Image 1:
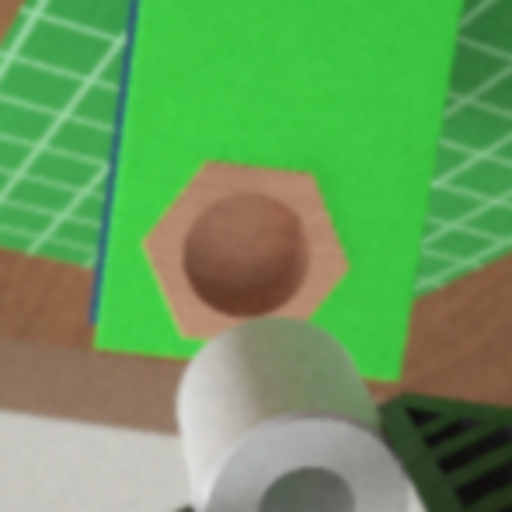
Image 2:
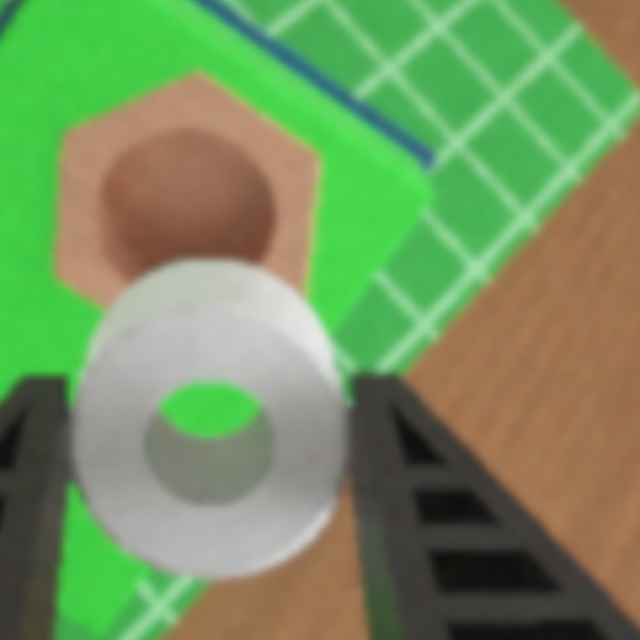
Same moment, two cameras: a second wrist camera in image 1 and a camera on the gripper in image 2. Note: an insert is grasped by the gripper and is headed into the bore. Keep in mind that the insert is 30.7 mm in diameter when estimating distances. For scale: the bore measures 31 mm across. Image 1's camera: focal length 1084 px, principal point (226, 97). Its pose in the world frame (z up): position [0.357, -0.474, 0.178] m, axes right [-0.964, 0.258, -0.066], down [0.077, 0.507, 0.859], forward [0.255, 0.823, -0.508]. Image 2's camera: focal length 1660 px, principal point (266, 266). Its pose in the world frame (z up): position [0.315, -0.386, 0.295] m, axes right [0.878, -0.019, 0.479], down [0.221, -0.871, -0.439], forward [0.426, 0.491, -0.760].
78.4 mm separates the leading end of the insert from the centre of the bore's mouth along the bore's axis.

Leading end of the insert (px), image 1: (270, 400)
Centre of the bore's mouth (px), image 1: (247, 256)
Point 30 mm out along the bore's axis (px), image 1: (260, 295)
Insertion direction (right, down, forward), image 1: [-0.07, -0.13, 0.99]
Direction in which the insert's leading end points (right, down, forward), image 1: [-0.13, -0.26, 0.96]
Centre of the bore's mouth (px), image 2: (185, 217)
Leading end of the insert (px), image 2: (209, 381)
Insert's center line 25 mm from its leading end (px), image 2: (209, 433)
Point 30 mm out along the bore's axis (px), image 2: (182, 270)
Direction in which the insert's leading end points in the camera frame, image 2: [-0.04, -0.16, 0.99]
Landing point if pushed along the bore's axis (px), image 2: (210, 213)
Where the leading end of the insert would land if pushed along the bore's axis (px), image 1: (232, 266)
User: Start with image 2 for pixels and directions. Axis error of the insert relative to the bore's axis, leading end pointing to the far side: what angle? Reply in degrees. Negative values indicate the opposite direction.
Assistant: 8.2
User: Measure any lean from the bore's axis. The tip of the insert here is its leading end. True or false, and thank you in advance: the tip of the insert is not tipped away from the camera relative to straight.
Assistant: False
